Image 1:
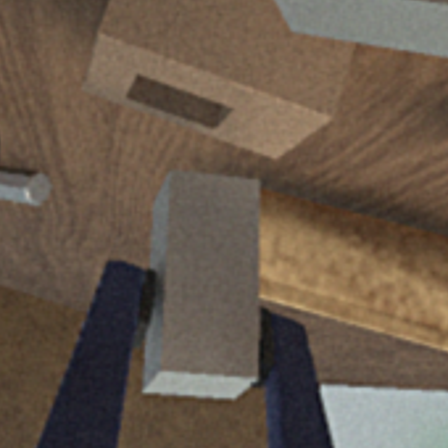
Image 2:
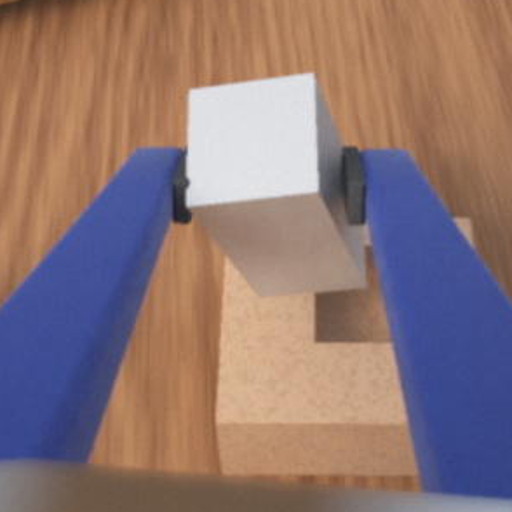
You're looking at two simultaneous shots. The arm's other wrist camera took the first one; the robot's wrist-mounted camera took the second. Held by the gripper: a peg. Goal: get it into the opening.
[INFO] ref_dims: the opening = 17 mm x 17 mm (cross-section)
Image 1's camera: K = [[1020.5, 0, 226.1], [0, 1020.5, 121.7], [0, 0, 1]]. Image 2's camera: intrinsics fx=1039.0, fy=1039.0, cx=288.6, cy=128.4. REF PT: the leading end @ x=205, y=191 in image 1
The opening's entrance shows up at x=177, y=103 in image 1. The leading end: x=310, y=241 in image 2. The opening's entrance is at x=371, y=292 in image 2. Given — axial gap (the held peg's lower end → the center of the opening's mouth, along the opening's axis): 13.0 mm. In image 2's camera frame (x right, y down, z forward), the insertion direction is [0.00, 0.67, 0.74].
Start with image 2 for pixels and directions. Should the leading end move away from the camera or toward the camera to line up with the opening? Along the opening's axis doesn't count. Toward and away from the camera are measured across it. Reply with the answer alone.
away
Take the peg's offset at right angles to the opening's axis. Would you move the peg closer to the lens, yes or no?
No
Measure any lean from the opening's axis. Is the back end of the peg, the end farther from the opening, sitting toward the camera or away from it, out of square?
Toward the camera
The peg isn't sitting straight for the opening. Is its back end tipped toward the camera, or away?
Toward
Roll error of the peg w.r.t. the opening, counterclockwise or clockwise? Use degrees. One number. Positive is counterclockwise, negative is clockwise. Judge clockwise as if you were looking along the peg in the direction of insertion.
0.0
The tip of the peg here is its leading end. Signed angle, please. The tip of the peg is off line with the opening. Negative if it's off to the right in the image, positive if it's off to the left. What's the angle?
-11.6°
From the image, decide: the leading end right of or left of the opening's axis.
left
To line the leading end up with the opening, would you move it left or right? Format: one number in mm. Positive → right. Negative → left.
9.1
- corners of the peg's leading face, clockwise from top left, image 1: x=170, y=169, x=259, y=180, x=236, y=212, x=153, y=203
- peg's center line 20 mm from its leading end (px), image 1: x=201, y=307
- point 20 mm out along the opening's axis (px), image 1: x=141, y=213
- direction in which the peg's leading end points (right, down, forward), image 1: [0.02, -0.89, 0.45]
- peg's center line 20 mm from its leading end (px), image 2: x=276, y=183
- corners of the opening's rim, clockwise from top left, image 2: x=313, y=245, x=423, y=246, x=433, y=343, x=314, y=342
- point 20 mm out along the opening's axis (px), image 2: x=379, y=210
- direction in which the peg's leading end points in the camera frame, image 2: [0.23, 0.45, 0.86]
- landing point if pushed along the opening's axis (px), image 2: x=309, y=293
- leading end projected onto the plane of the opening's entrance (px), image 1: x=227, y=120
